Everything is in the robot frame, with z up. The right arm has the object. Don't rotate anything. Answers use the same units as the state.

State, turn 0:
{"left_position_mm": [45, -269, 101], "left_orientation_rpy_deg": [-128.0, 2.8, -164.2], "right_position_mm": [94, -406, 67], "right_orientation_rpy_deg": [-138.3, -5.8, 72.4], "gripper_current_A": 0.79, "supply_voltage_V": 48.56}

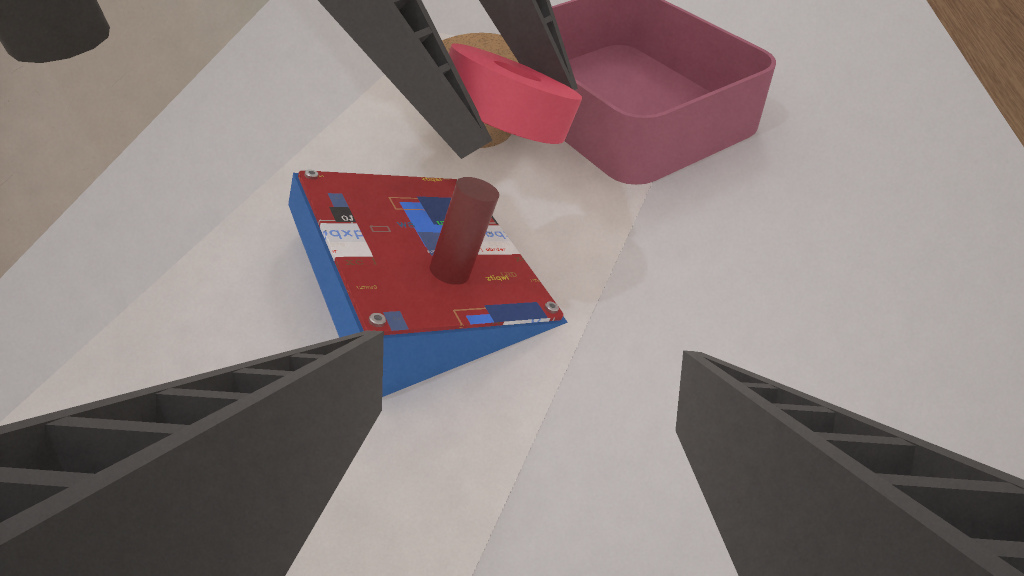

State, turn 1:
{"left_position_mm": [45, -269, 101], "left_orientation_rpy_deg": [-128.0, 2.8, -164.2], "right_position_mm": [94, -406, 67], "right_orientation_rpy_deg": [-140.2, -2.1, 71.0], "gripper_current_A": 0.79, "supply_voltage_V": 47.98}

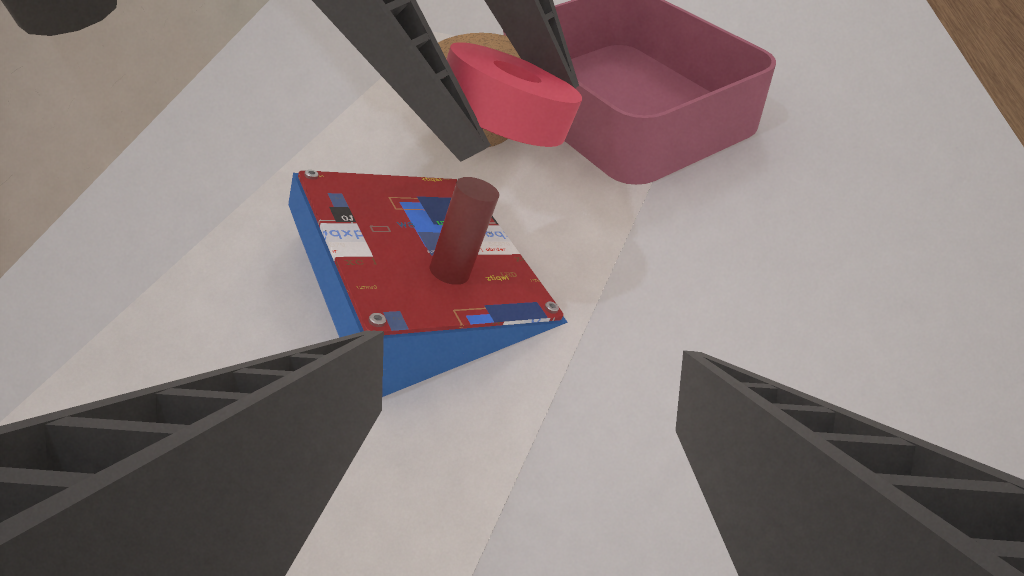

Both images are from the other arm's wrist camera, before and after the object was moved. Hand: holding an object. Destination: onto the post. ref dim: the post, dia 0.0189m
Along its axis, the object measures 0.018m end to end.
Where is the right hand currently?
[94, -406, 67]
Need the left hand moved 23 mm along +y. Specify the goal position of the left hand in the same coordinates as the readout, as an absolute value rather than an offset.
[45, -246, 101]
